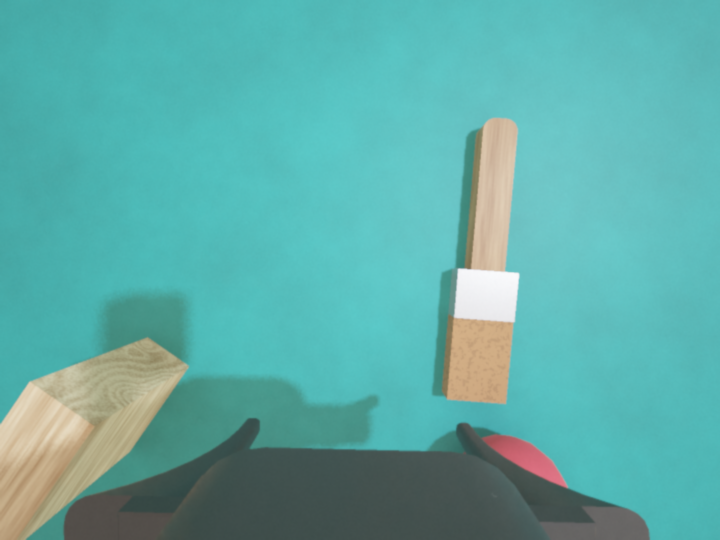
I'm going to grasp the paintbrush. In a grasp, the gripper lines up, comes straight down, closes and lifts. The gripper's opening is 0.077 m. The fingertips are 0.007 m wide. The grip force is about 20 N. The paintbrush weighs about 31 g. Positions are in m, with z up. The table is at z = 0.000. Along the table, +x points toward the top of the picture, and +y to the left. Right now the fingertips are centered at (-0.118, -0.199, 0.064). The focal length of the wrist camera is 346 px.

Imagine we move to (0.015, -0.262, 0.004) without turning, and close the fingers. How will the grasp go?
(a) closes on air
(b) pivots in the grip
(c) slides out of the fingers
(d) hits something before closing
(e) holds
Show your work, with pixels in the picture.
Open fingertips: (405, 135) and (545, 138)
Their height above the table: 0.004 m
Way in: clear.
The fingers overlap it by 0.008 m from their tips.
Width at the pads: 0.017 m
Once gripped, the pads press on it head-on.
Weight: about 31 g
Center of mass: (483, 276), 0.077 m horizontally from the middle of where it's gripped
The pads can hold that.
Answer: e
